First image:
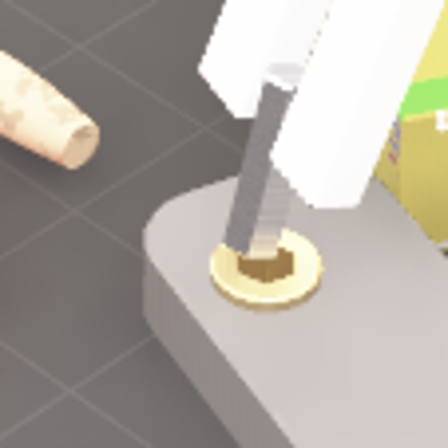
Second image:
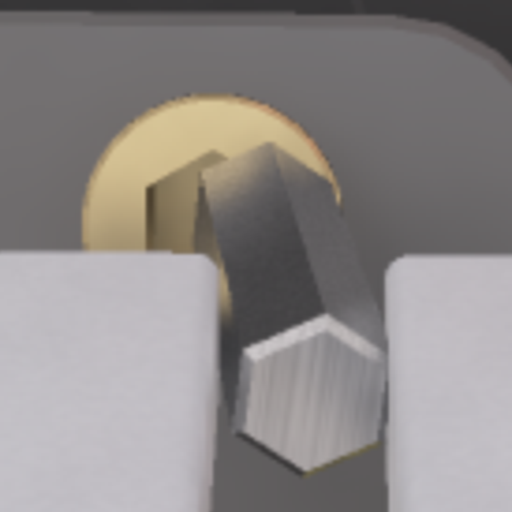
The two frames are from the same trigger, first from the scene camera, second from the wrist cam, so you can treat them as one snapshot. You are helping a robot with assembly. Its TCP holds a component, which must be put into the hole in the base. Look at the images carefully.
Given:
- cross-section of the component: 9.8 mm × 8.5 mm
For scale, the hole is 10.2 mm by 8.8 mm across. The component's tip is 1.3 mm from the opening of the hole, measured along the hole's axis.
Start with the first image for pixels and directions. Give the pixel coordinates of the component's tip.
[250, 246]

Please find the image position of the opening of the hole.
[266, 262]

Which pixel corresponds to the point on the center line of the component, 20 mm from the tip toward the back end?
[278, 135]

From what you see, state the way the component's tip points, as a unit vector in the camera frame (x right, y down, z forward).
[-0.22, 0.89, 0.41]

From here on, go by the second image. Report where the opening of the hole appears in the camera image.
[212, 226]

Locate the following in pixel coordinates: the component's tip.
[260, 209]

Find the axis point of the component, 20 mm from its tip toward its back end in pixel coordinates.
[294, 327]

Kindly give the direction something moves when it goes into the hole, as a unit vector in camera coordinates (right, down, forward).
[0.00, -0.10, 1.00]

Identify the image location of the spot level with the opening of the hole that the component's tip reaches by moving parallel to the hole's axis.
[260, 208]

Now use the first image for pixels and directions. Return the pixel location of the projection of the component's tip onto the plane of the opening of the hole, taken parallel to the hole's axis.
[249, 253]

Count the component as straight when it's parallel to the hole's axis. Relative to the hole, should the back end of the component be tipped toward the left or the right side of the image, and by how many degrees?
Toward the left side, 11 degrees

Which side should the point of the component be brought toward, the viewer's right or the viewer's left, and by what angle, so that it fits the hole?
The viewer's right, 11°

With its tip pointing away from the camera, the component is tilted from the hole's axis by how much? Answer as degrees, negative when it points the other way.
-14

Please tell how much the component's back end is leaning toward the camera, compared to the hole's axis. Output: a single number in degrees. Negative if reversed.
-14

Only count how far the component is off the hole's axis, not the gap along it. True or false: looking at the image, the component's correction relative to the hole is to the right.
True

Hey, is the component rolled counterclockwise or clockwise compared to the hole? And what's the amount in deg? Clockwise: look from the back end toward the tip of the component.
clockwise, 6°

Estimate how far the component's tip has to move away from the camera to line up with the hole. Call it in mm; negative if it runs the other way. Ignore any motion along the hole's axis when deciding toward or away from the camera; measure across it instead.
-2.1

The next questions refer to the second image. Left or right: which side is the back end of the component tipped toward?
Right

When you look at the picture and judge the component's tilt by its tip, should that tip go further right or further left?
The tip should go further right.
